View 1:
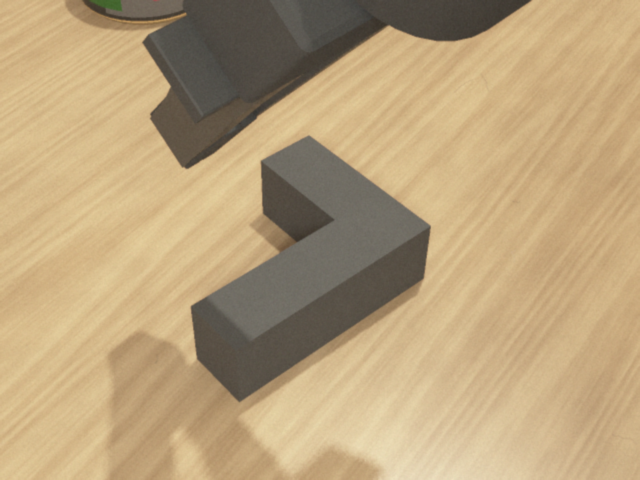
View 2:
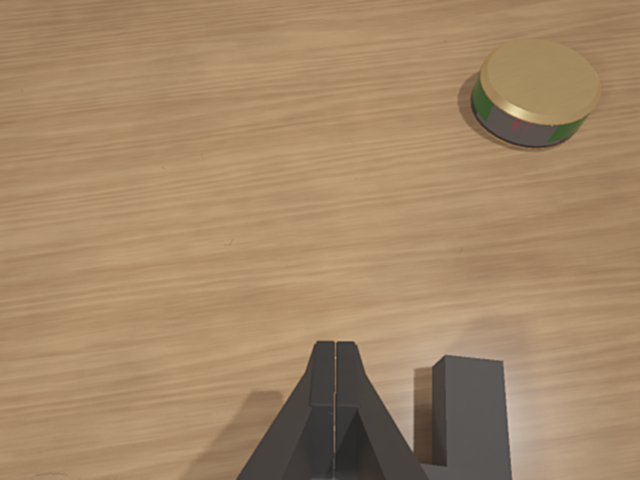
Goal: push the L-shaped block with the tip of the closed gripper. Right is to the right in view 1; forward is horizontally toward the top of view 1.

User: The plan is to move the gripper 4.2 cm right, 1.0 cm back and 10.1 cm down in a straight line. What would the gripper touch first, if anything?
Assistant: The L-shaped block
